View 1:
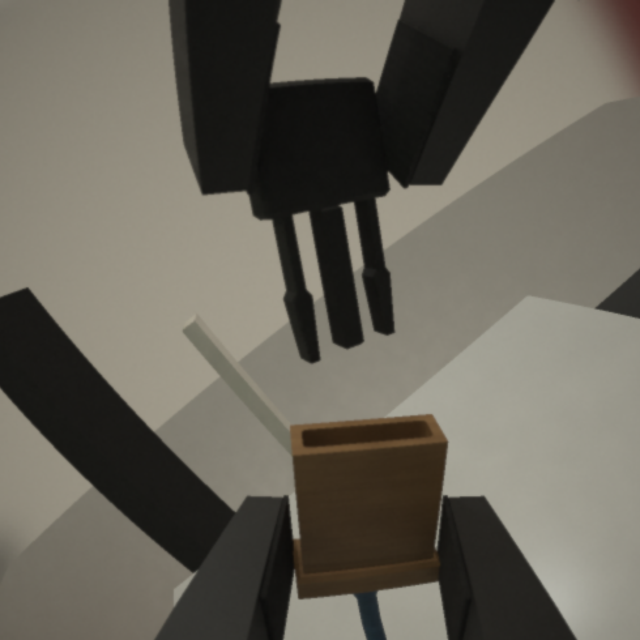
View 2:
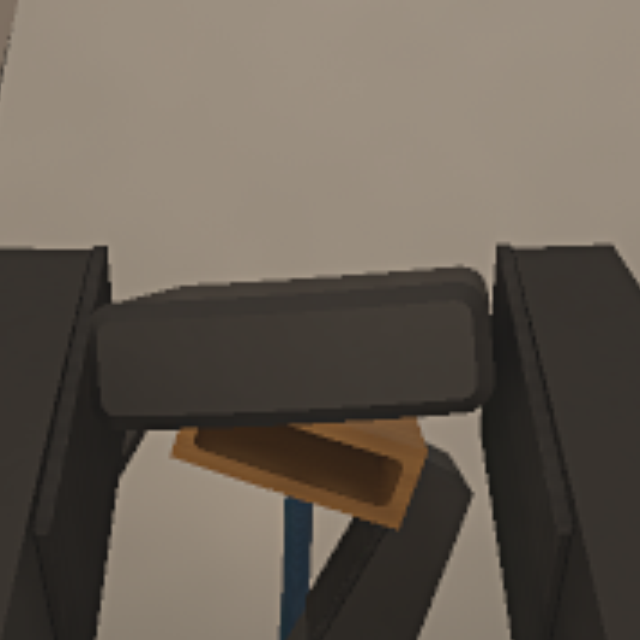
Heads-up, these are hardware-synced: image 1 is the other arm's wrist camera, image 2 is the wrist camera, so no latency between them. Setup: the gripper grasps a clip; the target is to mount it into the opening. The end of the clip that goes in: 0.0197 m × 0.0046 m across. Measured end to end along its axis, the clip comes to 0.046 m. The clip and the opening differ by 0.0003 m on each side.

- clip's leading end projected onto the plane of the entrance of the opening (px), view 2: [353, 289]
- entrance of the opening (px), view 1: [367, 433]

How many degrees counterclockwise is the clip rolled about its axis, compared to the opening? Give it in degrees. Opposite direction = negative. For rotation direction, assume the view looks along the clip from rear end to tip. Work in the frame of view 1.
23

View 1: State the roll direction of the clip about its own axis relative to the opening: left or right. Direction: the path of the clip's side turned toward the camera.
right
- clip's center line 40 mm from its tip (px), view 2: [297, 350]

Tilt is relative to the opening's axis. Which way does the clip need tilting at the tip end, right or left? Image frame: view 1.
Left
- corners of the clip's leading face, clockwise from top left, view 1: [299, 357], [381, 327], [395, 332], [311, 364]
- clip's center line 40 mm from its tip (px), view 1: [309, 118]
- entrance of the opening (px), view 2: [298, 455]

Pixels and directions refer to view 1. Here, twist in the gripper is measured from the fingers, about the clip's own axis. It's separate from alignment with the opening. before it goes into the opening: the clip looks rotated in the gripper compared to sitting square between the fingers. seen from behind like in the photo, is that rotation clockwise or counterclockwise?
counterclockwise

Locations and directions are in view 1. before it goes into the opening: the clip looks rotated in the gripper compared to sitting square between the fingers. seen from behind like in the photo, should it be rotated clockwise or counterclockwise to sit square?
clockwise
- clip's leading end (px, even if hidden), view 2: [357, 303]
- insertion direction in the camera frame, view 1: [-0.01, 0.89, 0.46]
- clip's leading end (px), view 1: [348, 344]

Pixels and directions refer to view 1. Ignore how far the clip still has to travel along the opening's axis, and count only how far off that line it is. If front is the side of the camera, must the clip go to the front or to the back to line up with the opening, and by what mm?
To the front, 17.1 mm.

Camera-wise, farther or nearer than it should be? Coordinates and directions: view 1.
Farther

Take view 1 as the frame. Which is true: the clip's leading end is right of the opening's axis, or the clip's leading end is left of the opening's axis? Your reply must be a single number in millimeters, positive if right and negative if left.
-3.1

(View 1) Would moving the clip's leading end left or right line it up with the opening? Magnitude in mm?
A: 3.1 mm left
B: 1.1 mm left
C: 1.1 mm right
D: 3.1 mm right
D
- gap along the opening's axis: 8.0 mm
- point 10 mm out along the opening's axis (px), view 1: [368, 375]
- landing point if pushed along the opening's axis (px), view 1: [348, 384]
